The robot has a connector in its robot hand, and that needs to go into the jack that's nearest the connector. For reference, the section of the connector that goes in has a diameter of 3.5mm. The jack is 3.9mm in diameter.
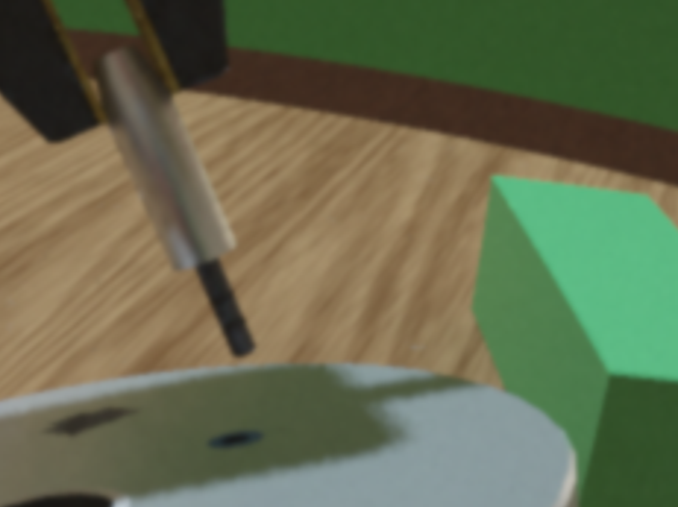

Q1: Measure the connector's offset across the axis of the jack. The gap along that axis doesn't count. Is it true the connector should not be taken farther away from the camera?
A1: Yes
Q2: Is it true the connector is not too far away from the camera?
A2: No
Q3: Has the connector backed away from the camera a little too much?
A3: Yes
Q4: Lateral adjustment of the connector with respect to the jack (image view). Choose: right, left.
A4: Left
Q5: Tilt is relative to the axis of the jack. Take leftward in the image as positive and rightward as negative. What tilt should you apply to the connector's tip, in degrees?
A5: 13°
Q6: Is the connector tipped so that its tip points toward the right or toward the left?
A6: Its tip points toward the right.
